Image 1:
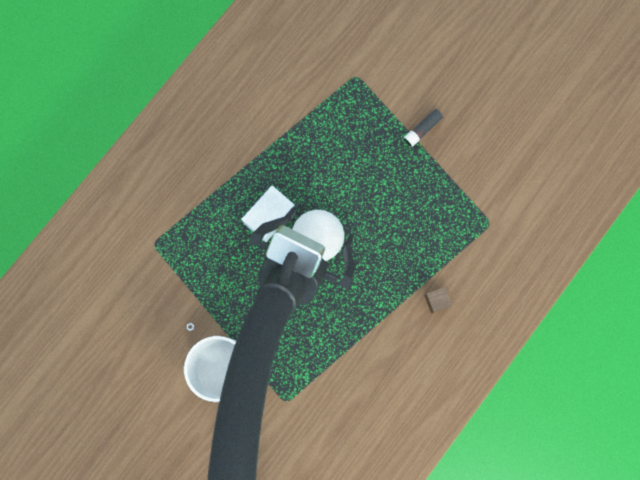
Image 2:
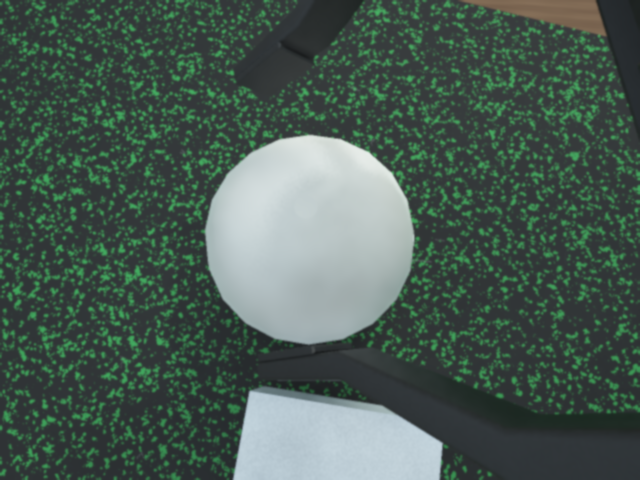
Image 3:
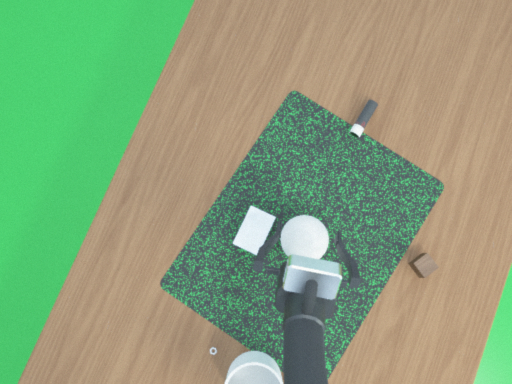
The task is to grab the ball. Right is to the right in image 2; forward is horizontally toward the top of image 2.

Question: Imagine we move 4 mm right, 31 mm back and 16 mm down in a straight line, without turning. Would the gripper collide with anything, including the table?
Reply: Yes
